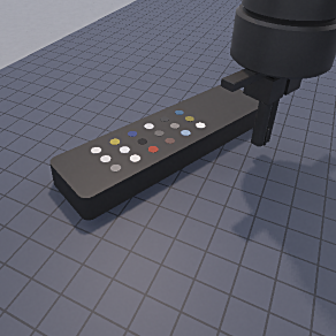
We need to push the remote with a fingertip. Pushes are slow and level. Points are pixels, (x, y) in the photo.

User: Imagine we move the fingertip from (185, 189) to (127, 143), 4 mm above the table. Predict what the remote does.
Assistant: It slides, and turns clockwise by about 30° (seen from above).
